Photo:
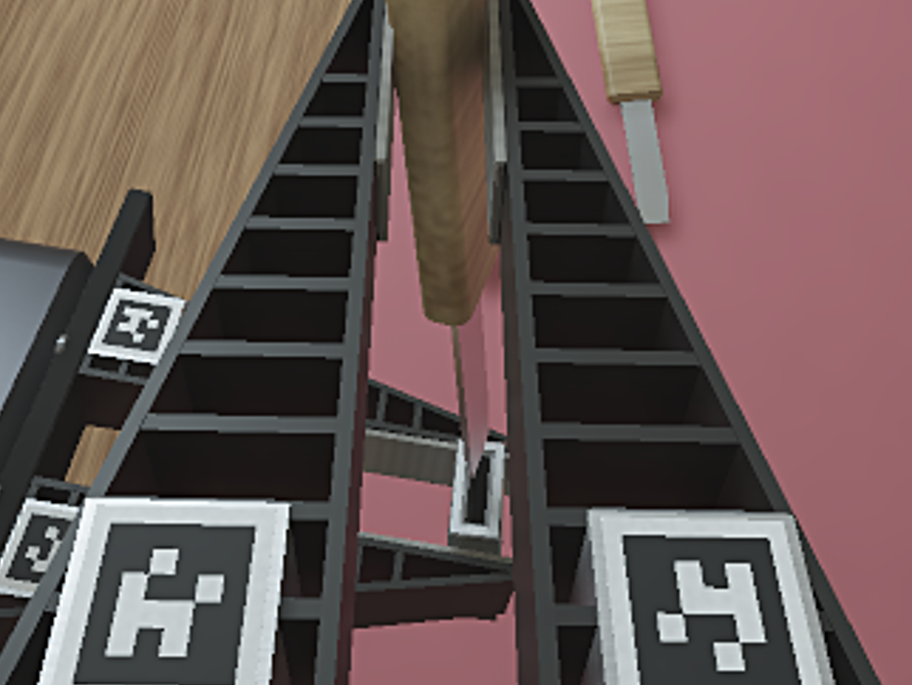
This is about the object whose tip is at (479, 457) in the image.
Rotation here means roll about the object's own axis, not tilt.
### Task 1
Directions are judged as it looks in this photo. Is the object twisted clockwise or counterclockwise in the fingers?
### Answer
Clockwise
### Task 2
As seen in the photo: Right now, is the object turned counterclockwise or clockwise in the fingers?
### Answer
Clockwise
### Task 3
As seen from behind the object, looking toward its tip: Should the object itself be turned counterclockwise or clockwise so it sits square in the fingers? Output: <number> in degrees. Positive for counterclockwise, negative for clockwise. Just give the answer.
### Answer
19
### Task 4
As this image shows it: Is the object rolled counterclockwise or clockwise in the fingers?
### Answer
Clockwise
